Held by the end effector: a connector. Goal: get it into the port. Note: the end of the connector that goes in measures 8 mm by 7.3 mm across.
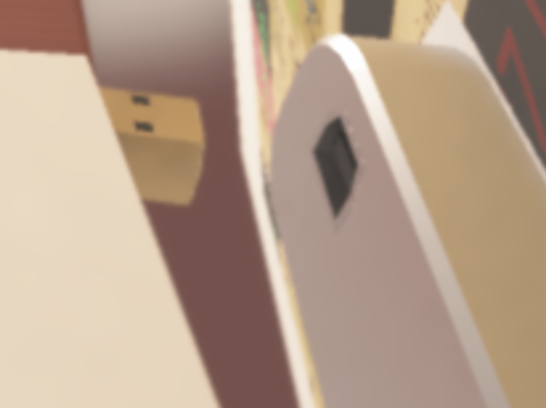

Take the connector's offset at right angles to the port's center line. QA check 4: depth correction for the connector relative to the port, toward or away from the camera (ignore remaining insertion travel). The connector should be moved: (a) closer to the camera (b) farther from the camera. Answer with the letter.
b
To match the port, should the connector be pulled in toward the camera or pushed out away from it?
Pushed out
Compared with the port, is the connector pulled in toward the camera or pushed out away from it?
Pulled in
